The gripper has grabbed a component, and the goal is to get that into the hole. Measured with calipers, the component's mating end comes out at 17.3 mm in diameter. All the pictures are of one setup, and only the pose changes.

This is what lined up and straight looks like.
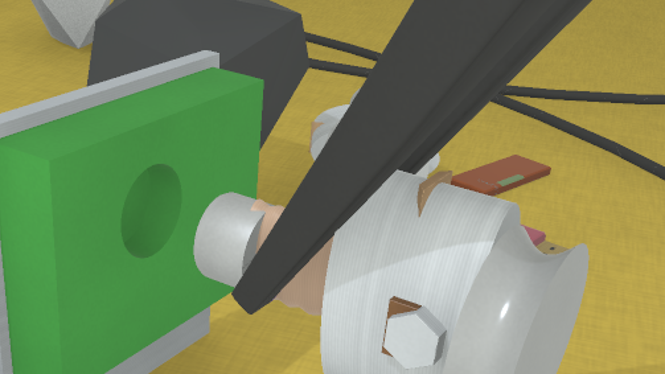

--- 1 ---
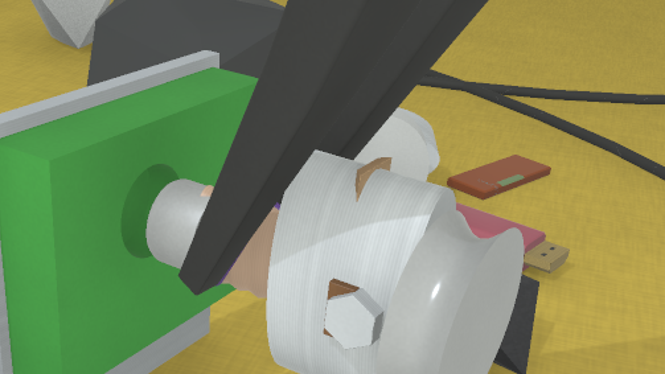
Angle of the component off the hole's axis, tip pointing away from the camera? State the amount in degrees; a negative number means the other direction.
0

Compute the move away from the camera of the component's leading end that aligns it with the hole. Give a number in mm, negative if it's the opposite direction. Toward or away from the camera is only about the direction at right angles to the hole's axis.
-0.2
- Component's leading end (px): x=171, y=219
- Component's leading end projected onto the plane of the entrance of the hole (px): x=152, y=213
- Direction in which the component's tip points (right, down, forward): [-0.84, -0.35, 0.42]

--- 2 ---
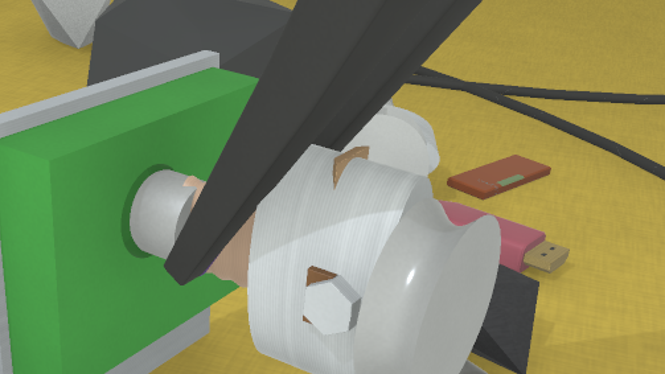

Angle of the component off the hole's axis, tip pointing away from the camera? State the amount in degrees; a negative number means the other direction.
0

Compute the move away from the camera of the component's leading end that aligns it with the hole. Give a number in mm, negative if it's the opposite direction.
-0.7
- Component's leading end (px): x=155, y=210
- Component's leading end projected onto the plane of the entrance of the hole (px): x=155, y=210
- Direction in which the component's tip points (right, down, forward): [-0.84, -0.35, 0.43]
